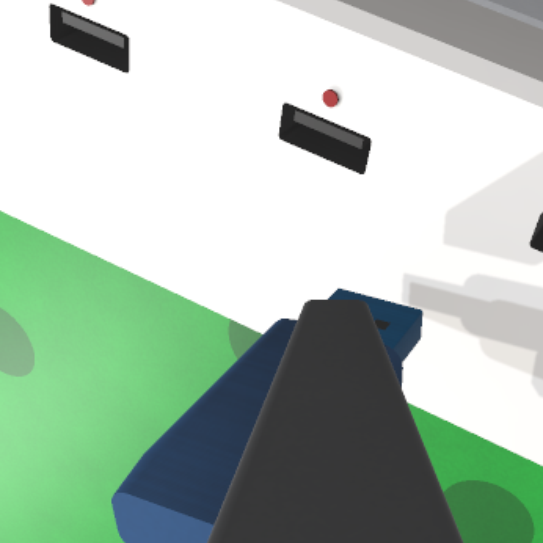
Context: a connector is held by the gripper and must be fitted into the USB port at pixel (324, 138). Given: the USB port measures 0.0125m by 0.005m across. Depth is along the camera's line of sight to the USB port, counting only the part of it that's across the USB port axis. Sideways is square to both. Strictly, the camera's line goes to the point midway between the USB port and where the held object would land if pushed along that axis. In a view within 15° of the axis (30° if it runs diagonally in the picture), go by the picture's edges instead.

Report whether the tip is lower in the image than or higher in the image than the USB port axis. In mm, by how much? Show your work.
Tip at [379, 313], USB port at [324, 138]
Gap along the axis ≈ 6.9 mm
Pushed straight in, it lands at [400, 288]
Its miss has a component of 160.8 px toward the bottom of the picture
Scale that way ≈ 7.91 px/mm
Offset = 160.8 / 7.91 = 20.3 mm
So: 20.3 mm lower
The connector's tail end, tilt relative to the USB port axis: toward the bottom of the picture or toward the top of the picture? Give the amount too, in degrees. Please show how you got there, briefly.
Tip at [379, 313]
30 mm back along its center line: [265, 446]
If it were straight, that would be at [265, 446]
The difference has a component of 0.0 px toward the top of the picture
At about 9.27 px/mm, that's 0.0 / 9.27 = 0.0 mm
Its tail end leans asin(0.0 / 30) = 0° that way
So: 0°
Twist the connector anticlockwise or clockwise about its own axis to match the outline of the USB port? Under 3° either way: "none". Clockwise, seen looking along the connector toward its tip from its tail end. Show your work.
Across its tip, its midline runs from [338, 301] to [422, 324]
Matched to the USB port, that would run from [338, 294] to [421, 332]
So it's rolled about 11° anticlockwise
So: Clockwise
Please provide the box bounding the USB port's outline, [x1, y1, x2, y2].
[278, 101, 372, 175]
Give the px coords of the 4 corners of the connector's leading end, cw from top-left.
[338, 286], [423, 309], [421, 339], [337, 316]
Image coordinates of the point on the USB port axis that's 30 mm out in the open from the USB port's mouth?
[193, 242]
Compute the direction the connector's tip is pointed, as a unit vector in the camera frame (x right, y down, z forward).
[0.42, -0.61, 0.67]
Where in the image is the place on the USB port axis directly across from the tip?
[298, 159]
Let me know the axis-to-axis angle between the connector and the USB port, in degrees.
0
